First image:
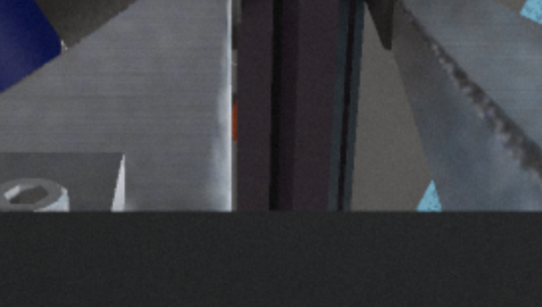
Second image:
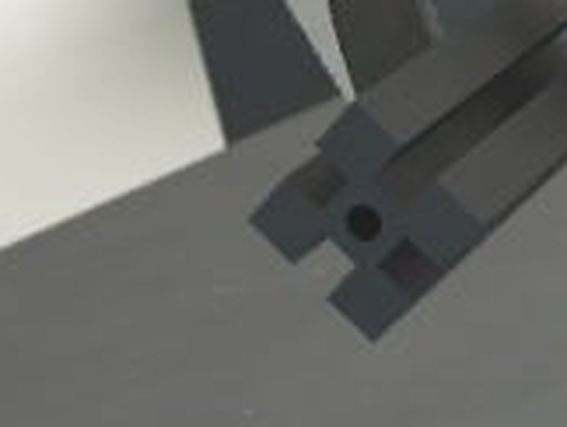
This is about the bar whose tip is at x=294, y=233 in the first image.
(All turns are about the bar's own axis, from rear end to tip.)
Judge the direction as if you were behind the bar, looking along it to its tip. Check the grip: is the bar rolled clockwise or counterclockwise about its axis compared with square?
clockwise
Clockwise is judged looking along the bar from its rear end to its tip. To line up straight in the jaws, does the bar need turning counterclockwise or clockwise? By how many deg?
counterclockwise, 22°
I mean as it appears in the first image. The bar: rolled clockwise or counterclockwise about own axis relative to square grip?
clockwise
